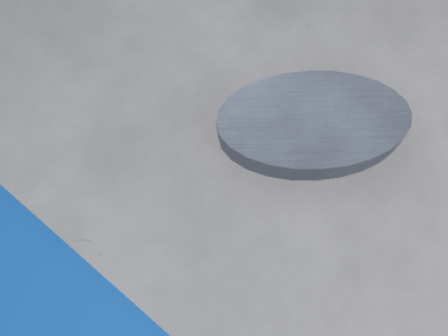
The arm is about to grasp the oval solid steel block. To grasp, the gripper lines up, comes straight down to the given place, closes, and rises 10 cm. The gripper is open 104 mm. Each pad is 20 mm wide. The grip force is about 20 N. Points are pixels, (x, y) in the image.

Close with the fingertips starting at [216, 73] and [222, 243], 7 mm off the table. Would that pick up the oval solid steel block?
No.
